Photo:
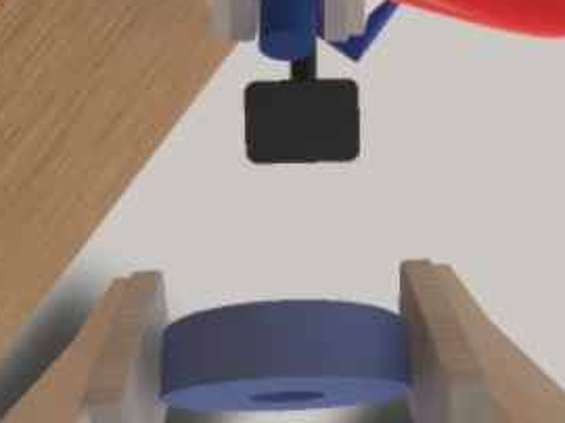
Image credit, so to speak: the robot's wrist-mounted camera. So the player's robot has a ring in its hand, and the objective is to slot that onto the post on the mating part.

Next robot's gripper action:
Tilt the ring's rear end 3° to the left and 6° further from the camera, pivoting on its leading end. Shift the ring 0.8 mm to the left and 3.5 mm nearer to the camera. Then push it straight on.
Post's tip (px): (286, 46)
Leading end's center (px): (284, 331)
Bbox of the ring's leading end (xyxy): [164, 298, 404, 354]
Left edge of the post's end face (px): (258, 46)
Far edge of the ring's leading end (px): (284, 353)
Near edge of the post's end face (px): (286, 30)
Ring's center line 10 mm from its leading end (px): (286, 386)
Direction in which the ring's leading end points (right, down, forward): [-0.04, -0.88, 0.47]
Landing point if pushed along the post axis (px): (289, 55)
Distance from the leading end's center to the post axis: 3.6 mm
